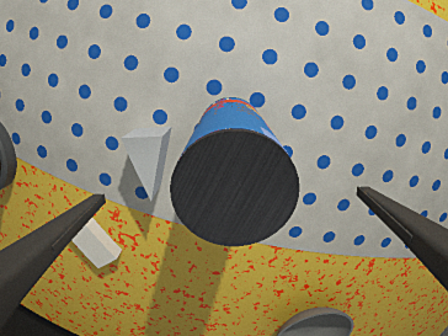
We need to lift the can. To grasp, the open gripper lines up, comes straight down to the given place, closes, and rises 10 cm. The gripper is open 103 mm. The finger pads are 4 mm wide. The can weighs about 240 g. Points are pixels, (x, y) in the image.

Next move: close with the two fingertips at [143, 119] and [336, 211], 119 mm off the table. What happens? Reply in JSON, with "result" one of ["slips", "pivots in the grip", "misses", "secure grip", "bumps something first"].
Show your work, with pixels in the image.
Way in: clear.
The fingers overlap it by 15 mm from their tips.
Width at the pads: 51 mm
Once gripped, the pads press on it about 10° from head-on.
Weight: about 240 g
Center of mass: [232, 149], 6 mm horizontally from the middle of where it's gripped
The pads can hold that.
Answer: {"result": "secure grip"}
